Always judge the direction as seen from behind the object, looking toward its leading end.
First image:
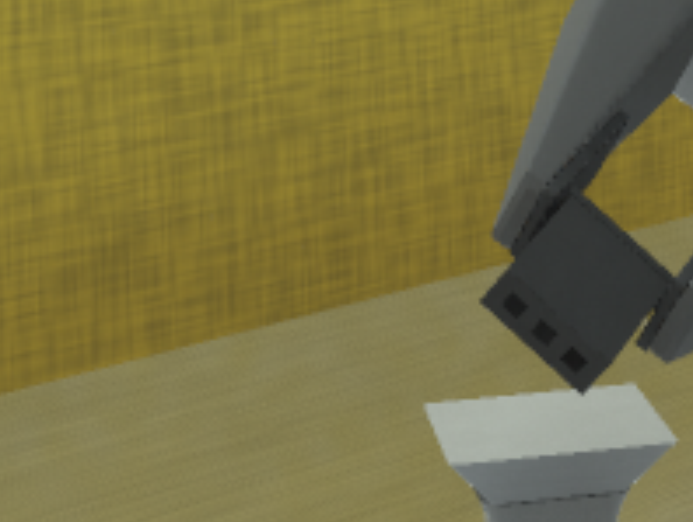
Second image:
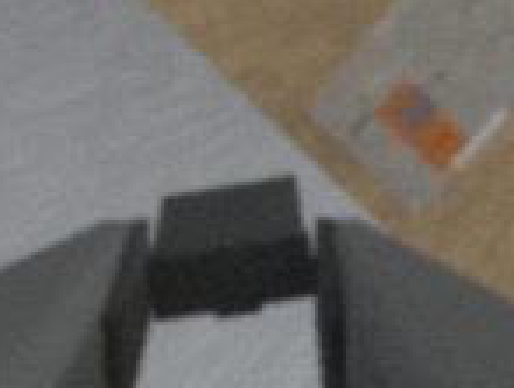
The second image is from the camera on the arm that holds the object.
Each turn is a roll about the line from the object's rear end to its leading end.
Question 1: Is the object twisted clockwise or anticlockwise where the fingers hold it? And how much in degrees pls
9° anticlockwise
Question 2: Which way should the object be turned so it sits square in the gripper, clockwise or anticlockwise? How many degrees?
9° clockwise
